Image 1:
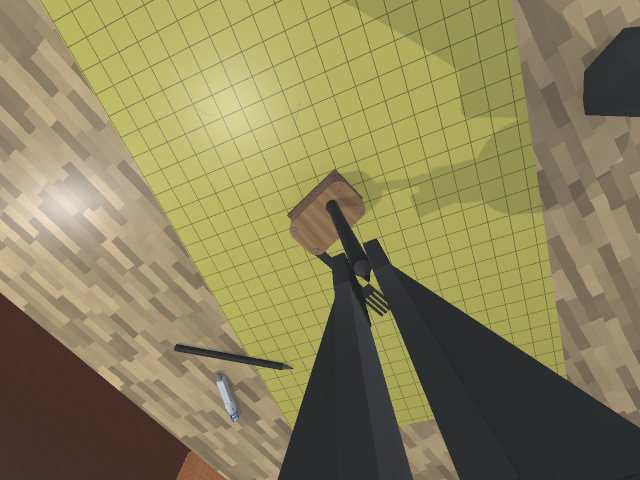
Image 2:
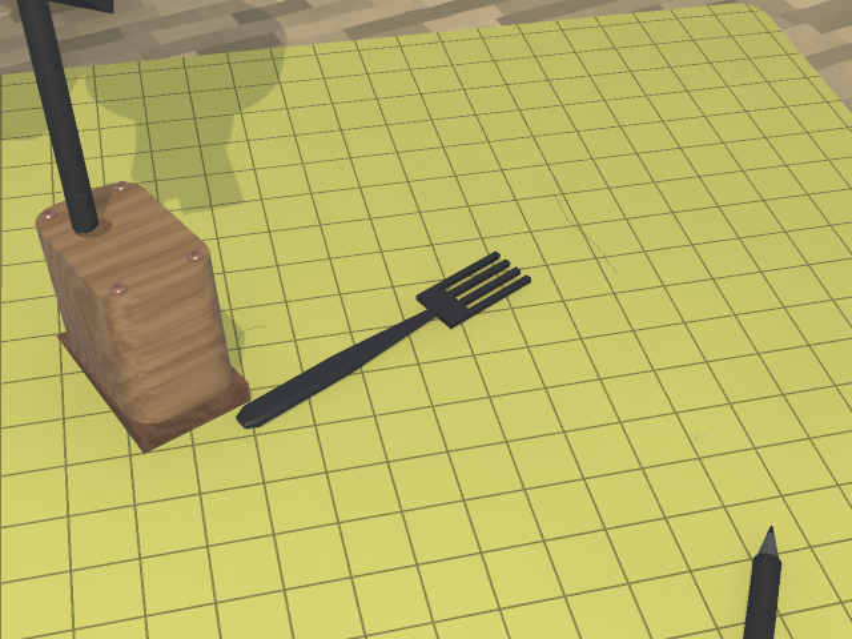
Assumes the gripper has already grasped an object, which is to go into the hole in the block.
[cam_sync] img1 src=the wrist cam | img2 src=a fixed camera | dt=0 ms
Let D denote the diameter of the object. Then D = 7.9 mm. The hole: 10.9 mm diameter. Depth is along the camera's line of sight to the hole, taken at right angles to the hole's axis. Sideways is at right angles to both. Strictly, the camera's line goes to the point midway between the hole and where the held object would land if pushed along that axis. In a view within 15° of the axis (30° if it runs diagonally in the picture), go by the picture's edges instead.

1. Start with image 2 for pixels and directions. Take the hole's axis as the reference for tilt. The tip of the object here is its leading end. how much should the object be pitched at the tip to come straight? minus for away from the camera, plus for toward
-2°
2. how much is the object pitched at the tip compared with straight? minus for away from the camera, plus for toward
+2°
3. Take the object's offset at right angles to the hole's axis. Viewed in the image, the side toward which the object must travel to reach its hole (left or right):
Right
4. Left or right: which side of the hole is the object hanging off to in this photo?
left
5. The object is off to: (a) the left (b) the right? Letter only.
a
